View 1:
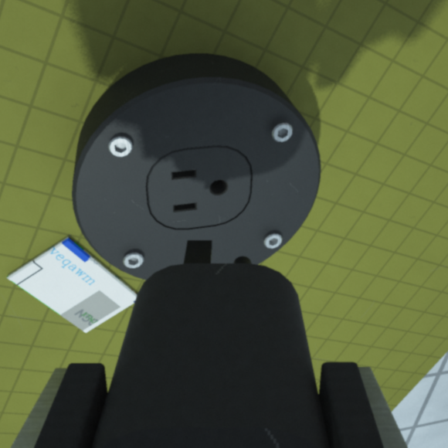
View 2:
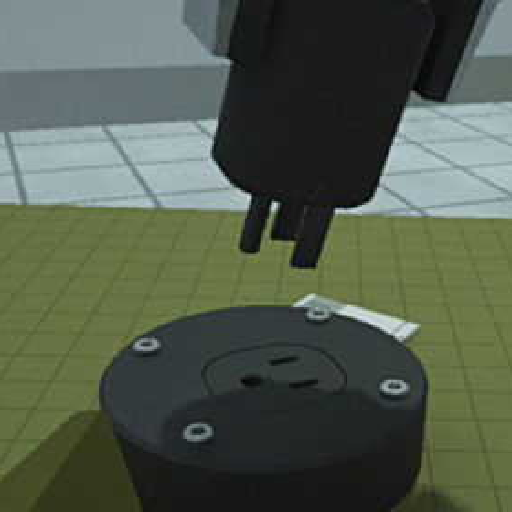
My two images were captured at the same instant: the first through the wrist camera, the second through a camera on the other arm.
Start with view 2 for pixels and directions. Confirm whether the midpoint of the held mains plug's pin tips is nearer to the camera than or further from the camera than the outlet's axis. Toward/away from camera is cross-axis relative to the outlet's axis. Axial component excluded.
further

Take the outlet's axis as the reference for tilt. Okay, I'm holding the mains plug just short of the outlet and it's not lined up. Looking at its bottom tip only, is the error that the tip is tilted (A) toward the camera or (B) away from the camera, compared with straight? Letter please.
B

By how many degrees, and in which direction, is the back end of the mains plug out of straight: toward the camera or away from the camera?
5°, toward the camera
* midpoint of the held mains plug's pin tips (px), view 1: [220, 262]
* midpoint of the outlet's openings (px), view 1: [200, 189]
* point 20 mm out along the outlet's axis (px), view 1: [211, 230]
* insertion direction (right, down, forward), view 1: [-0.23, -0.49, 0.84]
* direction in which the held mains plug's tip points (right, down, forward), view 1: [-0.01, -0.34, 0.94]
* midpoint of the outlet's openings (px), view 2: [274, 375]
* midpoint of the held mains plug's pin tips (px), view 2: [271, 252]
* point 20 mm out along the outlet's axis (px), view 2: [273, 301]
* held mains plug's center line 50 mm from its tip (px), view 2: [336, 30]
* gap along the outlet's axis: 31.9 mm
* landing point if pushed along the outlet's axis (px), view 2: [273, 373]
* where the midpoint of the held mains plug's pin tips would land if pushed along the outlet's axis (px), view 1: [200, 192]

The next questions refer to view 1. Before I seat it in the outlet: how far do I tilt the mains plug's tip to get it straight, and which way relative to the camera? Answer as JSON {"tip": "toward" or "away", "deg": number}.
{"tip": "toward", "deg": 13}
